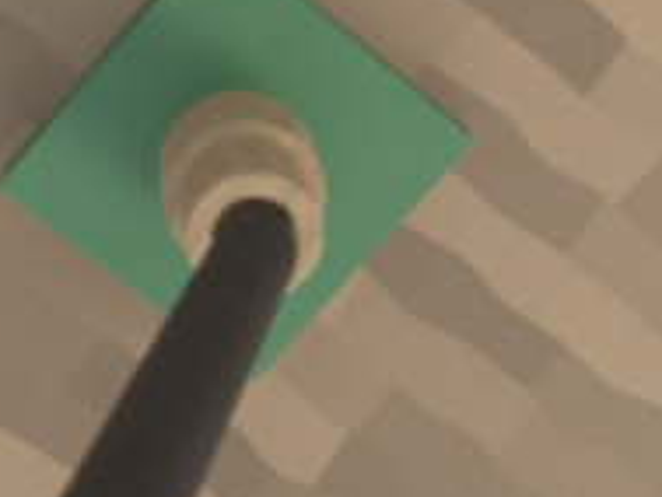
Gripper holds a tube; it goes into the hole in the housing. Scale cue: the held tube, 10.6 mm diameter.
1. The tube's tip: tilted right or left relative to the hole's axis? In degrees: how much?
Right, 12 degrees

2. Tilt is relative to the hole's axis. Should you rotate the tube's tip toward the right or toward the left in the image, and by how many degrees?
Toward the left, 12°

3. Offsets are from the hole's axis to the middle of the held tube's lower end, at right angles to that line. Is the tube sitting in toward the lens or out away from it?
in

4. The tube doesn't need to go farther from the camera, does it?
Yes, it does.

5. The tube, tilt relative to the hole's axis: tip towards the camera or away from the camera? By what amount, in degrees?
Away, 7 degrees

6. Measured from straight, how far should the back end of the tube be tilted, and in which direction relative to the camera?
7°, away from the camera
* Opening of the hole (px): (253, 237)
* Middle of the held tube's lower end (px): (255, 252)
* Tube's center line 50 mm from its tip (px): (182, 396)
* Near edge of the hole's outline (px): (244, 198)
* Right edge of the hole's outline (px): (296, 228)
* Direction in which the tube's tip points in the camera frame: [0.17, -0.24, 0.95]
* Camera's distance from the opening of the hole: 24.9 cm
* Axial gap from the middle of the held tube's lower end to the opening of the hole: 8.1 mm
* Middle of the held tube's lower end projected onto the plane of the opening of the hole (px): (250, 228)
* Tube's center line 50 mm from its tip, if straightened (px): (298, 435)
